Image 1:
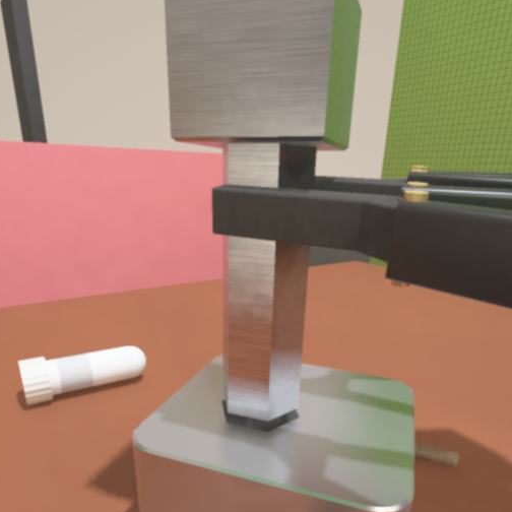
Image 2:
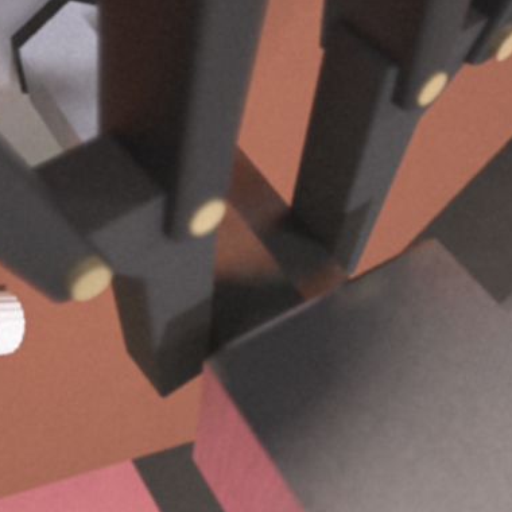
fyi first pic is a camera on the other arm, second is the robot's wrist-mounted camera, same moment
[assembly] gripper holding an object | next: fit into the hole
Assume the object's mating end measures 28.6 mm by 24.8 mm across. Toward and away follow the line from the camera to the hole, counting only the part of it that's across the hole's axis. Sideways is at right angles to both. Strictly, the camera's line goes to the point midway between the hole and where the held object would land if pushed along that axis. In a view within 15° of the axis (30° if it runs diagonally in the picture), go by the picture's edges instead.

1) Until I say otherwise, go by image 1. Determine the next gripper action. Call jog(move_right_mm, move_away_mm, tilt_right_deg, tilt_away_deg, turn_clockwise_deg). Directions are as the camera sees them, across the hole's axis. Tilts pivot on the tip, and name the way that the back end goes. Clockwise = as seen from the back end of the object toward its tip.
jog(0.0, -0.1, 0, 0, 0)
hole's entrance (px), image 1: (259, 408)
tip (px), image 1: (259, 401)
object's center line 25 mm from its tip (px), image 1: (261, 337)
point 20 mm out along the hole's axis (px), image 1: (261, 358)
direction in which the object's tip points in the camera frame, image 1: [-0.02, 0.93, 0.38]
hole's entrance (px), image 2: (70, 47)
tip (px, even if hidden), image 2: (75, 55)
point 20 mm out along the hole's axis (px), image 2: (112, 103)
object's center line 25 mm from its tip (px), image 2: (129, 127)
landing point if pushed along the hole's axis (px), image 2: (69, 47)
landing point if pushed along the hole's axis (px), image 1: (259, 408)
